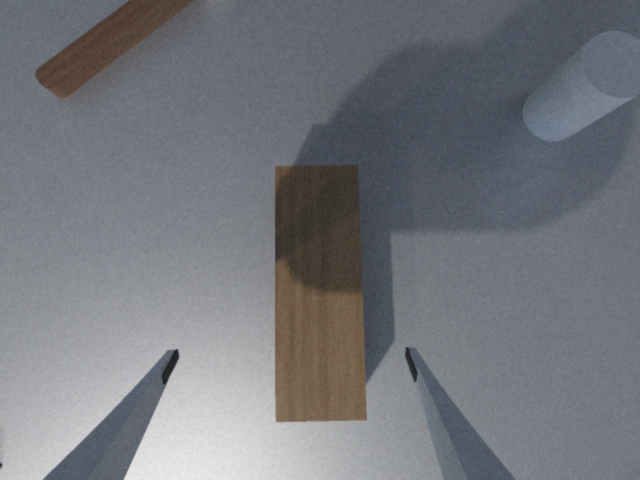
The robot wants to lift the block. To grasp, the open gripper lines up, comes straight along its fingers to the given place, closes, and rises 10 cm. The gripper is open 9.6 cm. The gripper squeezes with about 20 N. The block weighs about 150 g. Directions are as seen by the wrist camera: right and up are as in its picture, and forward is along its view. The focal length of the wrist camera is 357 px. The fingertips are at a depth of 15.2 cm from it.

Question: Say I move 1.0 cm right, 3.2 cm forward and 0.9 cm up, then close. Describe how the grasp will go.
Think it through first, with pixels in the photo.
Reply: Open fingertips: (223, 315) and (410, 313)
Their height above the table: 4.2 cm
Way in: clear.
Between the pads: nothing. They close 0.2 cm short of it.
Answer: The fingers miss it, and close on air.

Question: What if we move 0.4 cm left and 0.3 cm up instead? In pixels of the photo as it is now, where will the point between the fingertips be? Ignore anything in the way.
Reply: (283, 344)

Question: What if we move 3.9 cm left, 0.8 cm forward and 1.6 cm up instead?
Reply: (206, 310)

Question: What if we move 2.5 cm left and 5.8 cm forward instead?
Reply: (257, 321)

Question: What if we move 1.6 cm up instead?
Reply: (292, 314)

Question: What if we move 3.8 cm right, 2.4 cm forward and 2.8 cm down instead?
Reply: (374, 394)

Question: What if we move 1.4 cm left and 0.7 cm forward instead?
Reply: (262, 348)

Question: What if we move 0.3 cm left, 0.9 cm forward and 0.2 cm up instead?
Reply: (286, 340)

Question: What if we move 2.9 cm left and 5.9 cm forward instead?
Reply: (250, 320)
